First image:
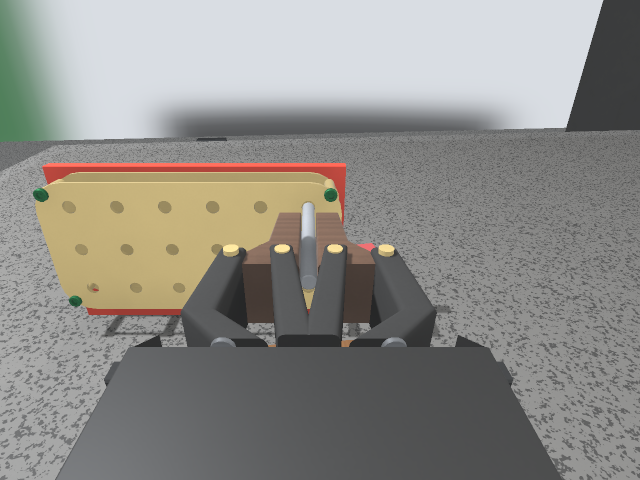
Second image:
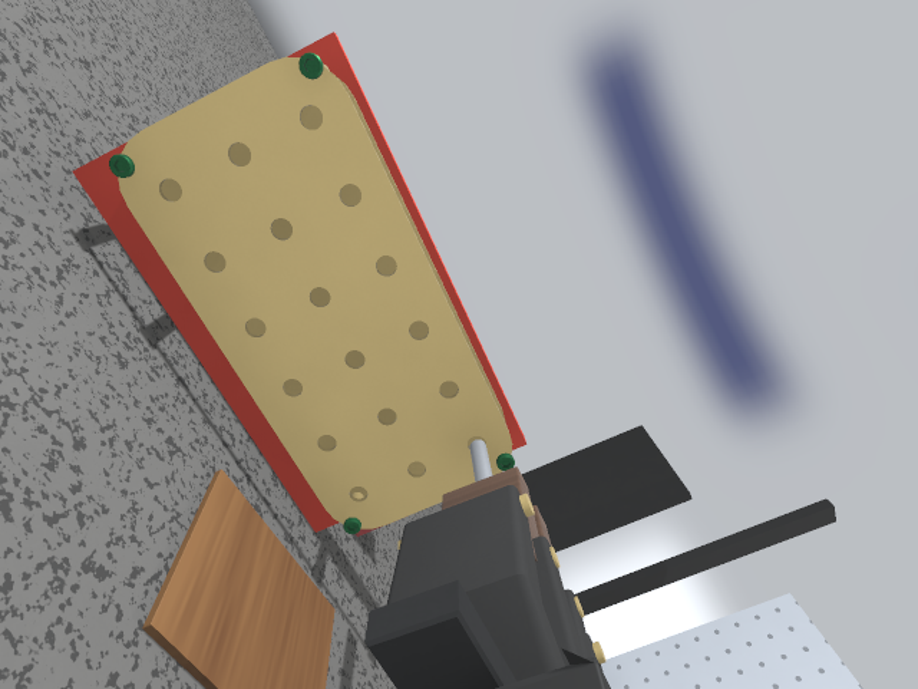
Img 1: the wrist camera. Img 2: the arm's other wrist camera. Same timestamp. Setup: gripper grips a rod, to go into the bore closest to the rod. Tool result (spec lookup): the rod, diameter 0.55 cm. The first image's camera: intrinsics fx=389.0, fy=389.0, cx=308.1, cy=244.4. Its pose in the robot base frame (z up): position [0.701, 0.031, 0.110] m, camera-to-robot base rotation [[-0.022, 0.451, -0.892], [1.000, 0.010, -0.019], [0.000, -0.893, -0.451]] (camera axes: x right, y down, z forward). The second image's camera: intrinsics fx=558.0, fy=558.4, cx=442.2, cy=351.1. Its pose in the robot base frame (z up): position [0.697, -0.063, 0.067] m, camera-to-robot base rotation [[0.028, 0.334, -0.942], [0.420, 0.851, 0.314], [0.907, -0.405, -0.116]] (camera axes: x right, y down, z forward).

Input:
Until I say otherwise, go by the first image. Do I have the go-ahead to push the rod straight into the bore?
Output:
Yes. It's lined up and straight, so guide it straight in.
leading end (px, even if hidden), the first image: (308, 207)
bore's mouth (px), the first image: (308, 207)
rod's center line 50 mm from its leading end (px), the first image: (308, 259)
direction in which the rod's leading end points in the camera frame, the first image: [0.00, -0.45, 0.89]
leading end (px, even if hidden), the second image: (477, 446)
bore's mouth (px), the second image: (476, 444)
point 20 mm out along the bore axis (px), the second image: (482, 477)
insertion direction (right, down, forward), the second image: [-0.04, -0.35, 0.94]
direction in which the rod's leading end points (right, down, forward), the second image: [-0.04, -0.35, 0.93]
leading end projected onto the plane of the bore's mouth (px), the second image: (477, 444)
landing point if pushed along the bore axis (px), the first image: (308, 206)
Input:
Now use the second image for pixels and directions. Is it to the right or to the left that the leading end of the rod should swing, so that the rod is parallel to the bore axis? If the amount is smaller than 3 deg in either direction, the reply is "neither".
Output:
neither
